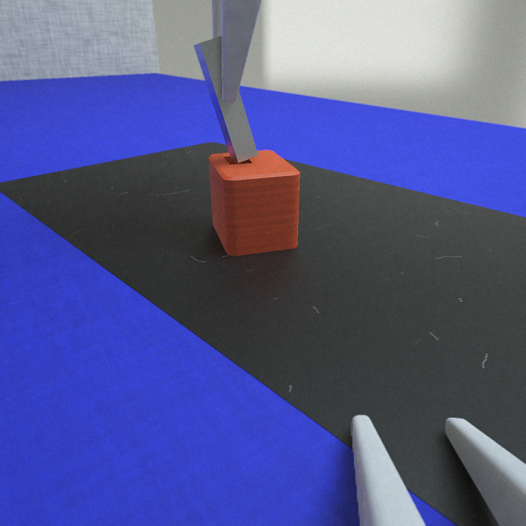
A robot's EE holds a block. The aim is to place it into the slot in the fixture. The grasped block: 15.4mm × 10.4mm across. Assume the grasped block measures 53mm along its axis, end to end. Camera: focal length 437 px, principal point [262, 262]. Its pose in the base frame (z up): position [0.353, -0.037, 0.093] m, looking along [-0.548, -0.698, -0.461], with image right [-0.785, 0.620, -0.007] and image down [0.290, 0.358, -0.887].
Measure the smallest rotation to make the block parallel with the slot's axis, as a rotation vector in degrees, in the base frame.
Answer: [-9, -13, 0]

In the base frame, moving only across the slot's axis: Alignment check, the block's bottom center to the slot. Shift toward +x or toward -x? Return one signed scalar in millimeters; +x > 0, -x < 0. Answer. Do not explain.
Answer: 1

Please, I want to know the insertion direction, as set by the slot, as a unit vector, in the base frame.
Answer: [0.00, 0.00, -1.00]

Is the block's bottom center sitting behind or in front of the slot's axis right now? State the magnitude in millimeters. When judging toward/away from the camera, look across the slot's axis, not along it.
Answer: 3 mm in front

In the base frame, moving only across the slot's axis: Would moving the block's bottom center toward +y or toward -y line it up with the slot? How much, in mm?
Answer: 4 mm -y

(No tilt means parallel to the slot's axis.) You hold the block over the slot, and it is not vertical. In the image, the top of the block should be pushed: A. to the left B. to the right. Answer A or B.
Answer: B

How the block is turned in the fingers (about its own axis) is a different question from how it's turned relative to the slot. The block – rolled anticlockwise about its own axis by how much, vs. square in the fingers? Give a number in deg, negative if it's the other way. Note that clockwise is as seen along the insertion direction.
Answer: 2

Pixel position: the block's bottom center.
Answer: [244, 156]

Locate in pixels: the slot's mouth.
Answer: [237, 159]

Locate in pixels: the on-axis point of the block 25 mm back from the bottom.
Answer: [228, 105]

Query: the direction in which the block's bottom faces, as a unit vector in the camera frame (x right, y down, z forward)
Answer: [0.28, 0.85, 0.45]

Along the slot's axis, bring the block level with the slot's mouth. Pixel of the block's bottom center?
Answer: [244, 161]
